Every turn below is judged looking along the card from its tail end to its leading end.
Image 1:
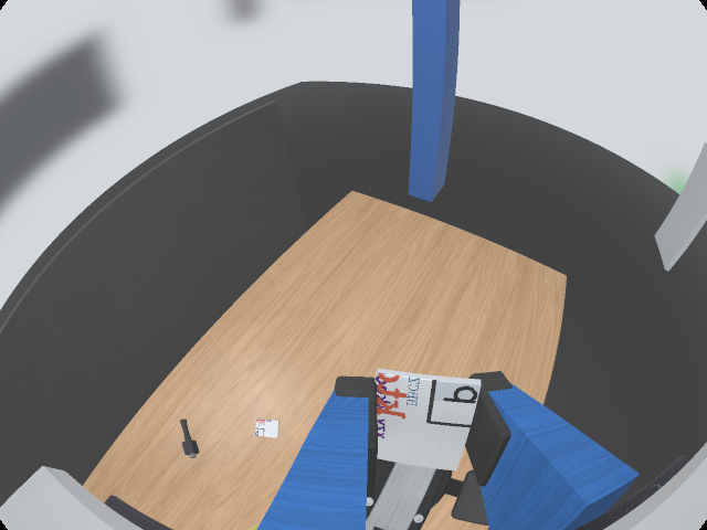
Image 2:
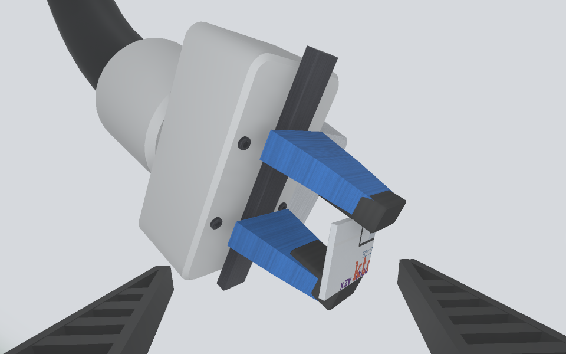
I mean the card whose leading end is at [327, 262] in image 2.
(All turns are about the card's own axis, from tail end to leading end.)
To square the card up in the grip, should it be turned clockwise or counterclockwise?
counterclockwise

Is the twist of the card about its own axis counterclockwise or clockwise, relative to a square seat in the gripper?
clockwise
